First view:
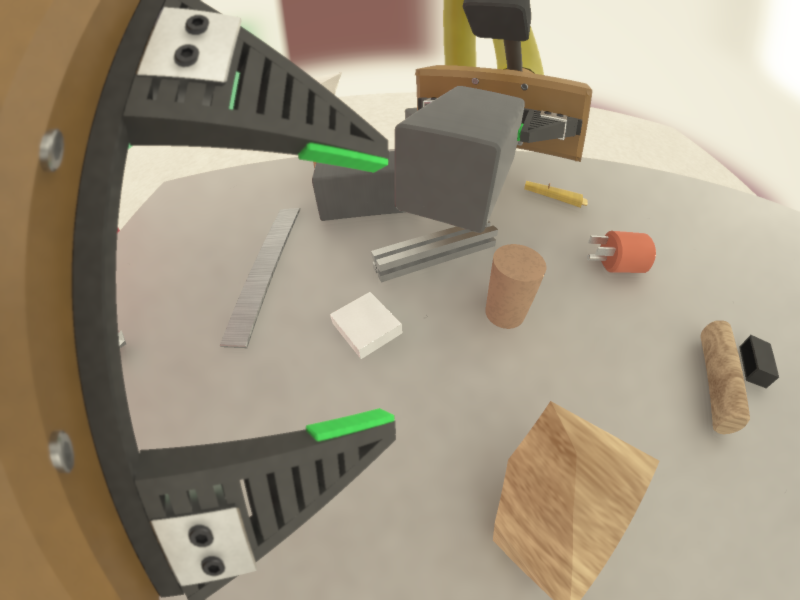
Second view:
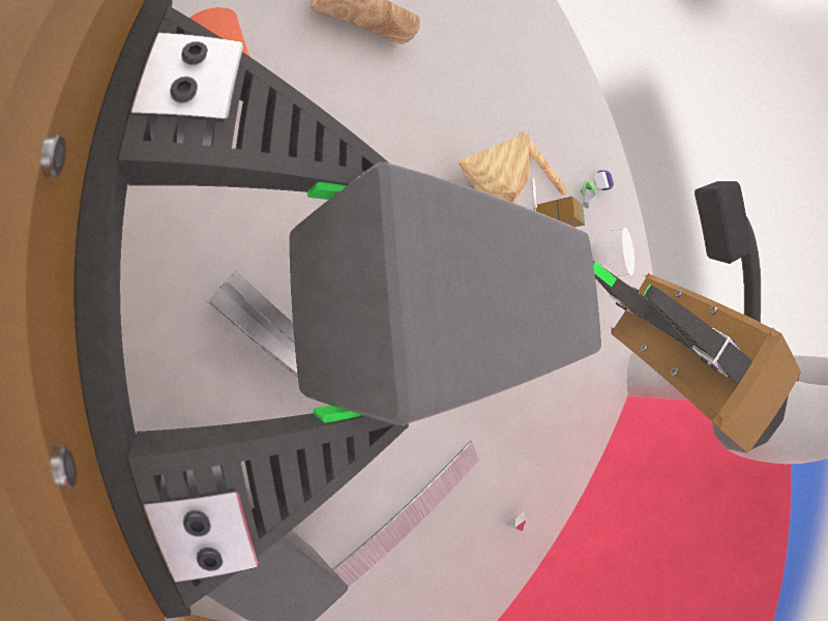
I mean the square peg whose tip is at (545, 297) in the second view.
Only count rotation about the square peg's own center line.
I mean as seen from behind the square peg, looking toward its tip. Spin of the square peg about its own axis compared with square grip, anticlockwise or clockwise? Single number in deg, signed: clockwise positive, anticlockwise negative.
-6
